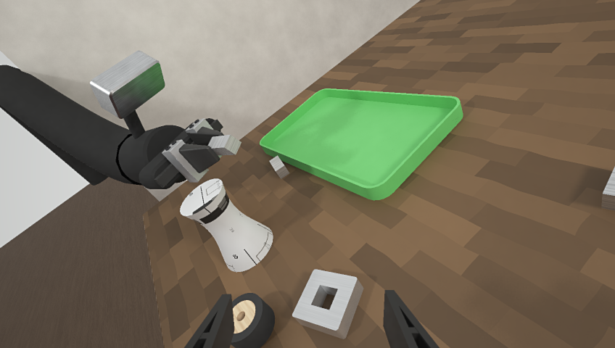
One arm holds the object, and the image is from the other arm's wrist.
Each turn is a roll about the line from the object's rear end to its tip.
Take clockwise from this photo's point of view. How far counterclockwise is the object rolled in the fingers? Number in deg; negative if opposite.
18

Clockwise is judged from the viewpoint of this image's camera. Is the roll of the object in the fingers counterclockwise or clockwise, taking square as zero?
counterclockwise

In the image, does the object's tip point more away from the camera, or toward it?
toward

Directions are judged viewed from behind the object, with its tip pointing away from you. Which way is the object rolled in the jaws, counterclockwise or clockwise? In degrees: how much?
clockwise, 18°

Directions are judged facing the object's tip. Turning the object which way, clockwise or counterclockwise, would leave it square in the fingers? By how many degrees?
clockwise, 18°
